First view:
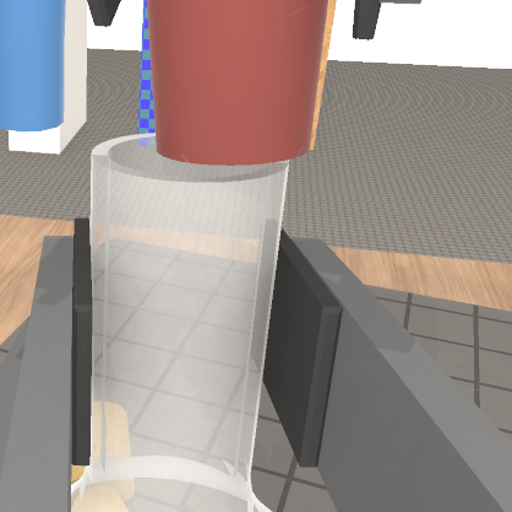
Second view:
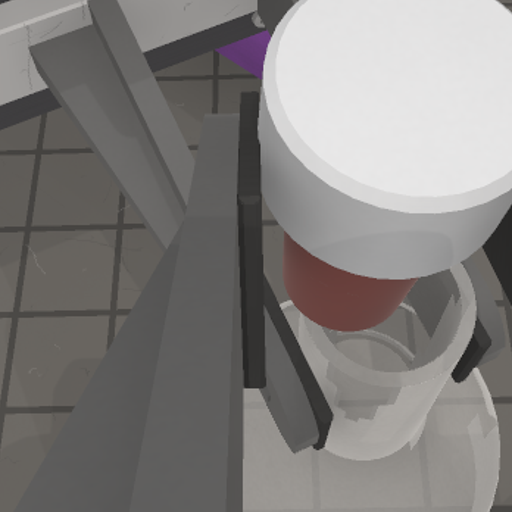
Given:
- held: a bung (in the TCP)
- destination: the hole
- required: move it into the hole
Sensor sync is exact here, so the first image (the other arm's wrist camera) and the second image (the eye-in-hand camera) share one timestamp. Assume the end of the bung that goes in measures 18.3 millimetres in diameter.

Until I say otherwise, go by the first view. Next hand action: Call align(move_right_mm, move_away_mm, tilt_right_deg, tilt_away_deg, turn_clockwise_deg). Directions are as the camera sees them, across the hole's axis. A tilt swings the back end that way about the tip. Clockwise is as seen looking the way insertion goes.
align(-4.6, 4.5, 4, -1, 0)
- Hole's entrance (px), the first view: [188, 154]
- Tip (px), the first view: [231, 146]
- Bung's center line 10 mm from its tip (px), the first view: [234, 48]
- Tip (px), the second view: [344, 271]
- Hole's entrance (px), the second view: [388, 301]
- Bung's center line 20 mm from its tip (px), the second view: [369, 199]
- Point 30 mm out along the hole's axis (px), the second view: [422, 192]
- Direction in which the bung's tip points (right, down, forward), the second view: [-0.05, 0.47, 0.88]
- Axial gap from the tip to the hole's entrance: 2.2 mm
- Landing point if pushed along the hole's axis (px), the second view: [343, 278]
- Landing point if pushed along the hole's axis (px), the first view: [229, 167]
